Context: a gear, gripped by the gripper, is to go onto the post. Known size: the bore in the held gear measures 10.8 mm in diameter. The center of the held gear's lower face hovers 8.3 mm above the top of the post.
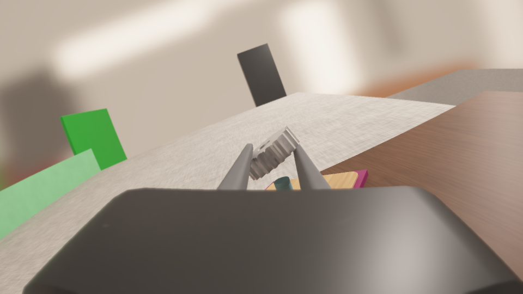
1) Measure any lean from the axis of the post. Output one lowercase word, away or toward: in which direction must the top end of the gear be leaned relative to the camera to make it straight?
toward
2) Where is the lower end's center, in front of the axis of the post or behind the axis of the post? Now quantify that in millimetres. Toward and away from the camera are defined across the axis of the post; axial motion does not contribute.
17.4 mm behind
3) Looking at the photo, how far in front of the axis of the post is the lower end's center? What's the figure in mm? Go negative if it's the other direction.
-17.4
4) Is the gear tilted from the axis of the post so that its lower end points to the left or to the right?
Right
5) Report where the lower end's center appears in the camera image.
[276, 160]
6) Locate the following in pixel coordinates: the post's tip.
[281, 180]
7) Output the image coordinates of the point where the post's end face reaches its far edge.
[280, 177]
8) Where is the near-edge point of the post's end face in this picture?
[282, 182]
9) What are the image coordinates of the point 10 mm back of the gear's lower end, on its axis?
[266, 148]
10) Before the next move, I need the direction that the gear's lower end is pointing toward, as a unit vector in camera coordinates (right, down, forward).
[0.64, 0.76, 0.11]
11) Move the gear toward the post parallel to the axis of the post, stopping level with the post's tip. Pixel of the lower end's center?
[280, 171]
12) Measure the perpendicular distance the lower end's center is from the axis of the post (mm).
17.5
